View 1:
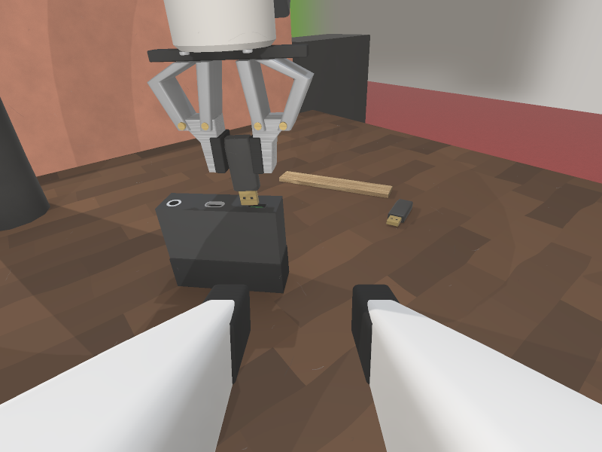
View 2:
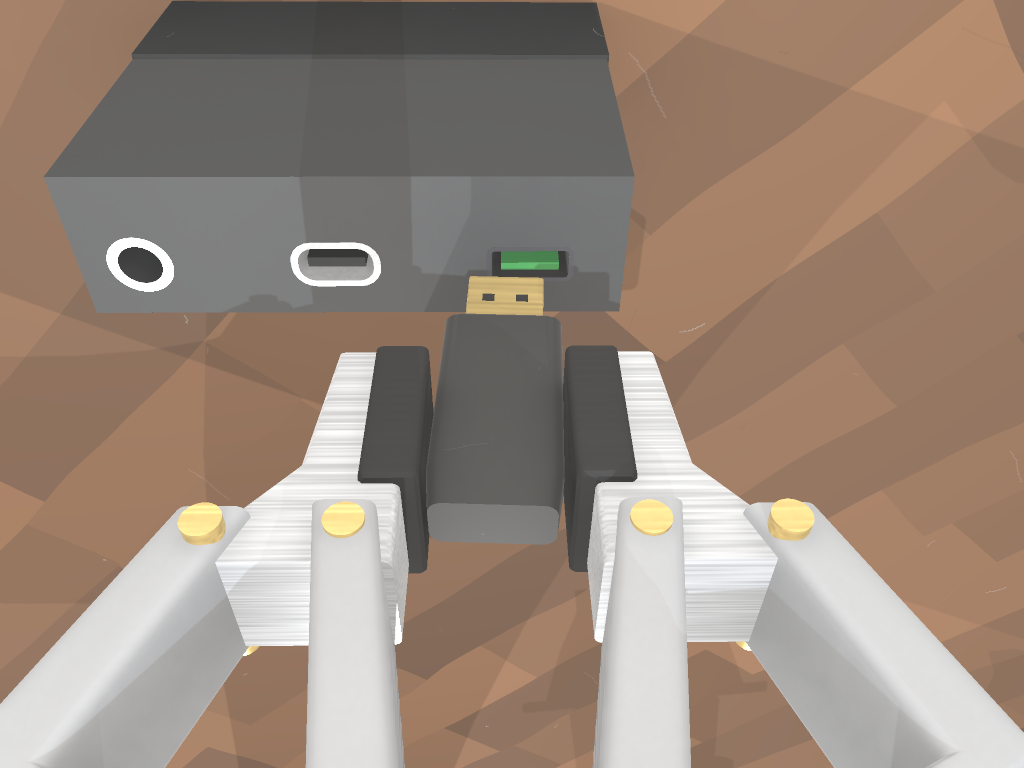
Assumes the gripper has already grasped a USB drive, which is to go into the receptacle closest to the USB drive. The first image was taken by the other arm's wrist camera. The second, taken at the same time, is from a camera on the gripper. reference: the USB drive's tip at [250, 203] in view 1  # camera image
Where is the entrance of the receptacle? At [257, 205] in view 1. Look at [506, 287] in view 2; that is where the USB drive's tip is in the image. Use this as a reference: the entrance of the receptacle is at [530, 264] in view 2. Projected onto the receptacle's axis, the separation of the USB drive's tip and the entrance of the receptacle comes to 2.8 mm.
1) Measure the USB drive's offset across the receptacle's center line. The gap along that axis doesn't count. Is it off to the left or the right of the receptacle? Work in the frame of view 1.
left

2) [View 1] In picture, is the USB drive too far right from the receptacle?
No

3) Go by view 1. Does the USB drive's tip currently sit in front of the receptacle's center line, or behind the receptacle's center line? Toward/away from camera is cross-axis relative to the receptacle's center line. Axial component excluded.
In front
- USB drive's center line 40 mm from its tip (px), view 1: [239, 149]
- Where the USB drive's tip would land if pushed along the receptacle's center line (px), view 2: [506, 277]

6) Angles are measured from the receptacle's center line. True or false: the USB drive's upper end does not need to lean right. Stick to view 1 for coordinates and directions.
false
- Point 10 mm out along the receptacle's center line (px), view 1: [255, 193]
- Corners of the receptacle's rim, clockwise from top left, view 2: [491, 251], [569, 251], [567, 277], [491, 277]
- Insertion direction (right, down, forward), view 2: [-0.02, -0.68, 0.74]
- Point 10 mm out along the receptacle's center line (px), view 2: [532, 301]
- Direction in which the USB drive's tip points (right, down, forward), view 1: [0.09, 0.84, 0.54]
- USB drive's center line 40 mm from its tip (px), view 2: [495, 473]
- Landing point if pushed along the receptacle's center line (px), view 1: [250, 207]

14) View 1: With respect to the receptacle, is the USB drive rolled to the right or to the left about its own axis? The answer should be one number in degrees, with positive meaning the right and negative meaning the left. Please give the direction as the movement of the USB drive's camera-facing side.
0
